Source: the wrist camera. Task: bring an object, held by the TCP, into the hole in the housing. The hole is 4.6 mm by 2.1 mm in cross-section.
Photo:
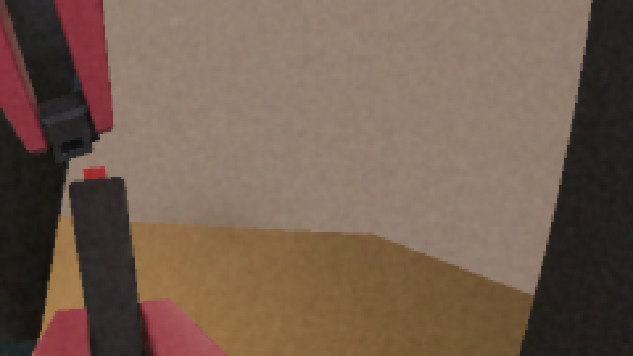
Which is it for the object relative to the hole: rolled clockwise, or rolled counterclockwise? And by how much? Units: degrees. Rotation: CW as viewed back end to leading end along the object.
Can't tell exactly from this view: somewhere between 38° clockwise and 5° clockwise. I'd look again from closer, or from another side.
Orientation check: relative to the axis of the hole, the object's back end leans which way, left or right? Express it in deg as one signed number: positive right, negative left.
0
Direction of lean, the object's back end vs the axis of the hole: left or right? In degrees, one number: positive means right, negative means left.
0
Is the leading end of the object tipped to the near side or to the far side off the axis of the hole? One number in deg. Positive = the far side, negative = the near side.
-1
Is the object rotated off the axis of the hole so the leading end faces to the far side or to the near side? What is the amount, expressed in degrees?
1° to the near side
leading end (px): [94, 171]
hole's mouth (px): [71, 146]
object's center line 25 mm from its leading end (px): [102, 229]
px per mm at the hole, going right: 5.0
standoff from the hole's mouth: 17 mm
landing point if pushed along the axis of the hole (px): [90, 142]
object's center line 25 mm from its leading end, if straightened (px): [102, 226]
